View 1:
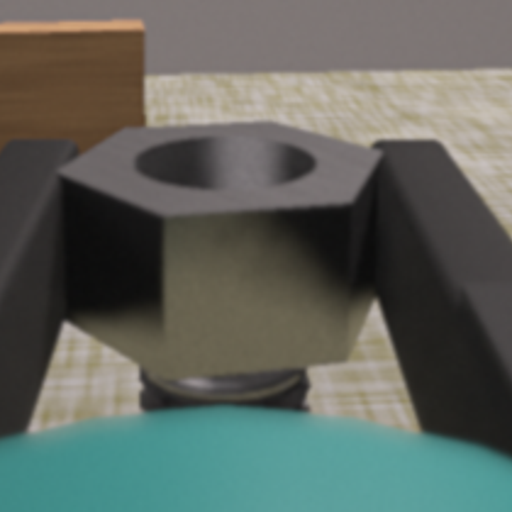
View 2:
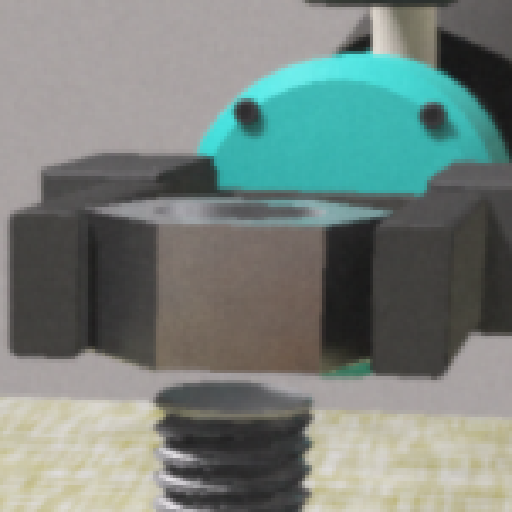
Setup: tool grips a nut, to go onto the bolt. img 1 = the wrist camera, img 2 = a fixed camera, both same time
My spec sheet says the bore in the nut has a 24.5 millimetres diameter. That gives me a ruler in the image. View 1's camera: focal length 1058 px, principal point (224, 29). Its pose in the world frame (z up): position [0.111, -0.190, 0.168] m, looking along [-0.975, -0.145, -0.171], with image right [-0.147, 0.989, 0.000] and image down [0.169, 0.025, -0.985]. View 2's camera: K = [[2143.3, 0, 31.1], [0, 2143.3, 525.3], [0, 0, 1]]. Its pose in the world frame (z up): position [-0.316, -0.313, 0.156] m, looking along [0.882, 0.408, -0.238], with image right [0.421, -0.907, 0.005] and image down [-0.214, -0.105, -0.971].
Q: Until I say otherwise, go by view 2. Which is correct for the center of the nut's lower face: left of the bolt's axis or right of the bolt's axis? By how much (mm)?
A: 0.0 mm

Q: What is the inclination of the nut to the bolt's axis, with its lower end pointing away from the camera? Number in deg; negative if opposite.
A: 0

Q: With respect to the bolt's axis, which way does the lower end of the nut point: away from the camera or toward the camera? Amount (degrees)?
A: 0°

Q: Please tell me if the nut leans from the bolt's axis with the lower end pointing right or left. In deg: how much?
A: 0°
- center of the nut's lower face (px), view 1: (224, 305)
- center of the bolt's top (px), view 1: (224, 348)
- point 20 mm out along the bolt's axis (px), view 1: (224, 208)
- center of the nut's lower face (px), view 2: (235, 352)
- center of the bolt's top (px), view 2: (234, 394)
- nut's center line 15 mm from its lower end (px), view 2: (238, 249)
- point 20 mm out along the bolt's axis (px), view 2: (237, 257)
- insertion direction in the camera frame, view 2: [-0.01, 0.97, 0.24]
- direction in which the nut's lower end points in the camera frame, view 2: [-0.01, 0.97, 0.24]
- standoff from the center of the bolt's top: 6.2 mm
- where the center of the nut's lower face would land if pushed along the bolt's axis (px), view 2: (234, 394)
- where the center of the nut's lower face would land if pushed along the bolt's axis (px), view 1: (224, 348)
